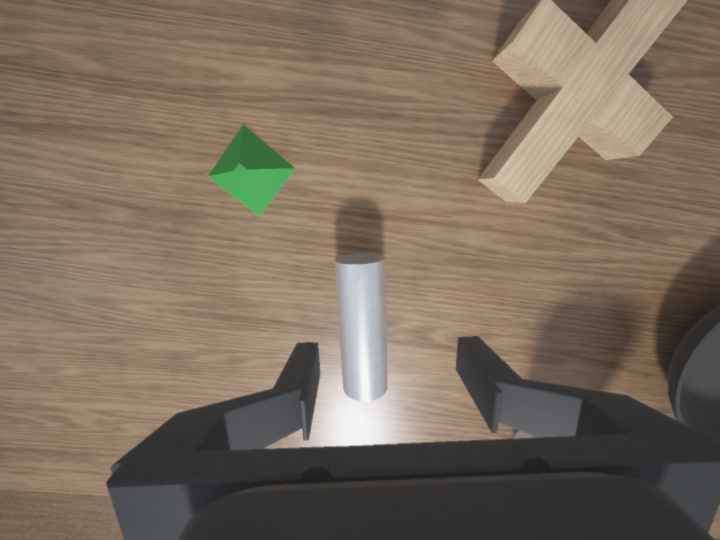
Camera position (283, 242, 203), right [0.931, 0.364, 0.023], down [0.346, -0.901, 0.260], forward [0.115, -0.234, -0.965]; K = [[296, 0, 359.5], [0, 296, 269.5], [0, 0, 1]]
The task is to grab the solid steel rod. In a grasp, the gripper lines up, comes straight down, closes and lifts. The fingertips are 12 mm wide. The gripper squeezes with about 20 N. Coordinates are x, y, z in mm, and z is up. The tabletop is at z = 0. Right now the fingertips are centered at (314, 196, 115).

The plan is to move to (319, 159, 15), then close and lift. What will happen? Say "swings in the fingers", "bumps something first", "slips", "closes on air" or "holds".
holds

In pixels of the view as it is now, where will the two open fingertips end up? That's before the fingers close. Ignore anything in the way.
(325, 326) and (391, 323)

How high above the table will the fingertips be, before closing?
15 mm

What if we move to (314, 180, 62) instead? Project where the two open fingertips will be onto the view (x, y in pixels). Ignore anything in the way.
(320, 327) and (408, 324)

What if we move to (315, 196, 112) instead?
(324, 354) and (456, 349)
